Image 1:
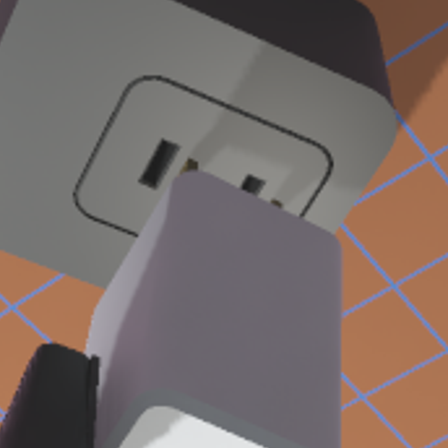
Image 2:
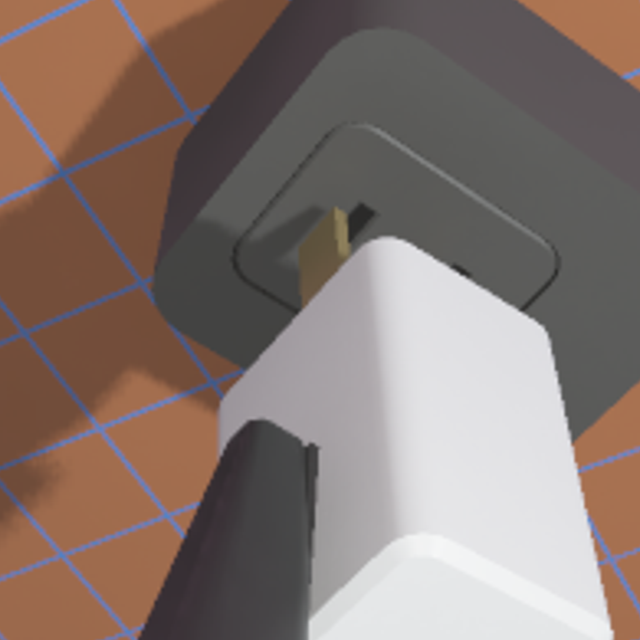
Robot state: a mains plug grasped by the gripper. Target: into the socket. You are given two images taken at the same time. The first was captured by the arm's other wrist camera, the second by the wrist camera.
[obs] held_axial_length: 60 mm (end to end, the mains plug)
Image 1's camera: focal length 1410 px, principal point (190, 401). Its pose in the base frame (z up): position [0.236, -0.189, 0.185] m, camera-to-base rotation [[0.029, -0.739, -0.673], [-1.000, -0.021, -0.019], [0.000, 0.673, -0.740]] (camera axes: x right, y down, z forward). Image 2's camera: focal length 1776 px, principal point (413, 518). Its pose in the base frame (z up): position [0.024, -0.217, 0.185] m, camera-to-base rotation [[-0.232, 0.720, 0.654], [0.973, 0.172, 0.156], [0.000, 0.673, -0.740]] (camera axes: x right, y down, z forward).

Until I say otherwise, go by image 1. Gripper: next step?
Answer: Swing the mains plug's tail end 5° to the right, pivoting on its tip. Shift the mains plug 3.0 mm to the left and 1.3 mm toward the viewer. Then guide it straight in.
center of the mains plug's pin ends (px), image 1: (225, 196)
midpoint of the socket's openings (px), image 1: (202, 181)
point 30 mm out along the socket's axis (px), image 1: (203, 322)
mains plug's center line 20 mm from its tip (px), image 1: (214, 285)
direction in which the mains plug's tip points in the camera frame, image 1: [0.08, -0.66, 0.75]
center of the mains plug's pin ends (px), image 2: (369, 257)
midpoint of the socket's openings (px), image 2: (396, 262)
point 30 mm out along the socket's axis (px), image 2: (393, 441)
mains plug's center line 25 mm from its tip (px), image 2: (385, 410)
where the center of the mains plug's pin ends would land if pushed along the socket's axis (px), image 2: (370, 248)
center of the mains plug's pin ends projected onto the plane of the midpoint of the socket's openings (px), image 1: (224, 189)
